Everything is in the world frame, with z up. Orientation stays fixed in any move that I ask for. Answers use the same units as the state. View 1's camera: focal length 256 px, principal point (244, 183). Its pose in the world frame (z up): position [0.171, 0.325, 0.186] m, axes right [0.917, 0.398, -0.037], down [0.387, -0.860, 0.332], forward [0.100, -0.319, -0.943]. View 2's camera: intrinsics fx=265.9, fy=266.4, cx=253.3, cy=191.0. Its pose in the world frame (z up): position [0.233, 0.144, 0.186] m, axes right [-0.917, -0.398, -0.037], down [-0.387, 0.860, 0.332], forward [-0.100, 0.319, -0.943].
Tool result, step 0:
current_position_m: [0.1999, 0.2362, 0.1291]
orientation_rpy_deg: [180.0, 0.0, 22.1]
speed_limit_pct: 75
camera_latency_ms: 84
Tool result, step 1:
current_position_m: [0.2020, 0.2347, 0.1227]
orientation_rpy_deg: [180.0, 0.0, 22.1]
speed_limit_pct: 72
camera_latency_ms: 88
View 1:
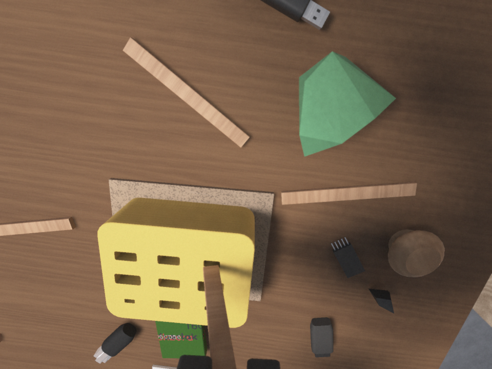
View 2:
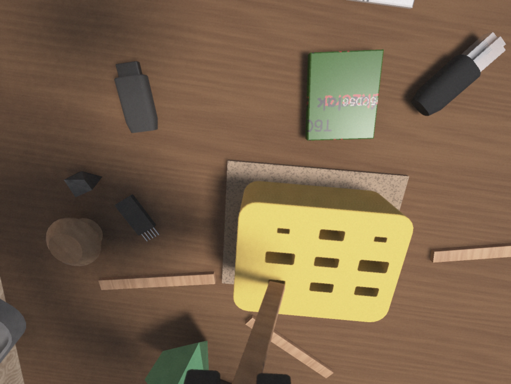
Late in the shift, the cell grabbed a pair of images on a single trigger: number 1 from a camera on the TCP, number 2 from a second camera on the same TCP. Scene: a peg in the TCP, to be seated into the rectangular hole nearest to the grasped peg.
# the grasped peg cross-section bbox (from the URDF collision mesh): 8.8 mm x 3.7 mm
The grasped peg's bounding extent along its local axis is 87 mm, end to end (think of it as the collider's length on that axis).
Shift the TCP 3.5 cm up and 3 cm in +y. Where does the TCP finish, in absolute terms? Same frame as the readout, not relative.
[0.2020, 0.2647, 0.1577]

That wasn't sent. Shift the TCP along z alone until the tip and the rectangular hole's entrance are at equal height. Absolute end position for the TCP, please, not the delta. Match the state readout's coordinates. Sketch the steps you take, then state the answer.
Now at [0.2020, 0.2347, 0.1227]
Move by [0.0000, 0.0000, -0.0028]
x: 0.2020 + 0.0000 = 0.2020
y: 0.2347 + 0.0000 = 0.2347
z: 0.1227 - 0.0028 = 0.1199
So: [0.2020, 0.2347, 0.1199]

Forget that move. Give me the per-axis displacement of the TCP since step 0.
[0.0021, -0.0015, -0.0064]
